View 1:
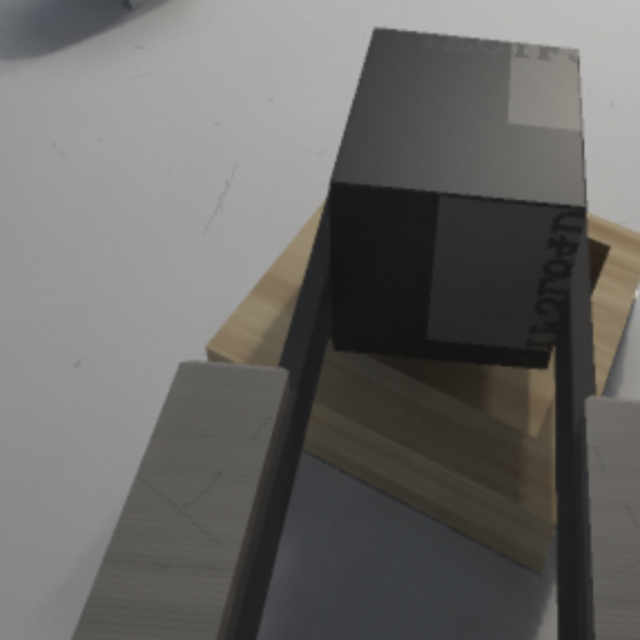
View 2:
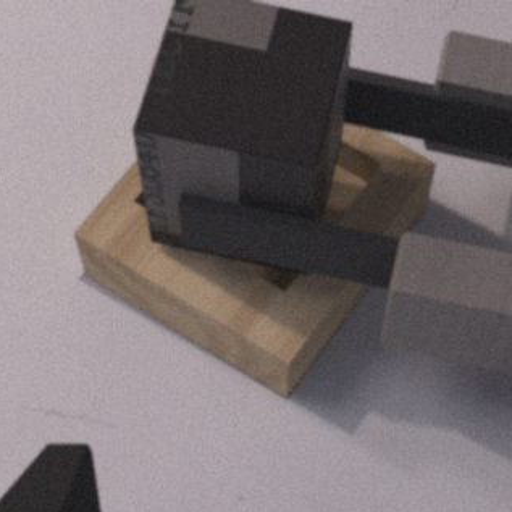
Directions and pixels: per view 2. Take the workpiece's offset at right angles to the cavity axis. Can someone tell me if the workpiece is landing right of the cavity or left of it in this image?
It's landing left of it.
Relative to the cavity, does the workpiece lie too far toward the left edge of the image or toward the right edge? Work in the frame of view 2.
It lies too far toward the left edge.
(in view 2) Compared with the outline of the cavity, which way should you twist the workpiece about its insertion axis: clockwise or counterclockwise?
Twist it clockwise.
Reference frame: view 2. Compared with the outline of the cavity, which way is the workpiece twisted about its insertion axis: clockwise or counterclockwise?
It's twisted counterclockwise.
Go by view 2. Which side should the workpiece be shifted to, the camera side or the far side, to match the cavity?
The far side, 3.9 mm.
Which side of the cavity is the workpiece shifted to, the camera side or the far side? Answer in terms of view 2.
The camera side, 3.9 mm.
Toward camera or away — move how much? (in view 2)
3.9 mm away from the camera.
